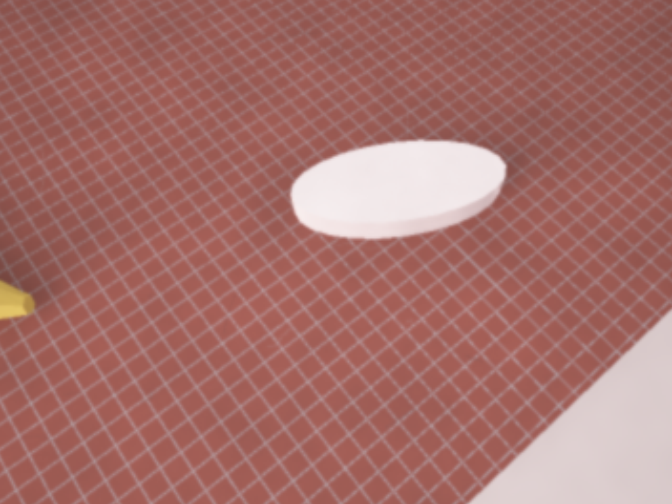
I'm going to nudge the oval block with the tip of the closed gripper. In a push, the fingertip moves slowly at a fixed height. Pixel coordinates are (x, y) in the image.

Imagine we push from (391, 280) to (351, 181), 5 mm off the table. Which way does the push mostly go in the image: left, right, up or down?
up

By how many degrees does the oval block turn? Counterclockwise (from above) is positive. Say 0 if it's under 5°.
-39
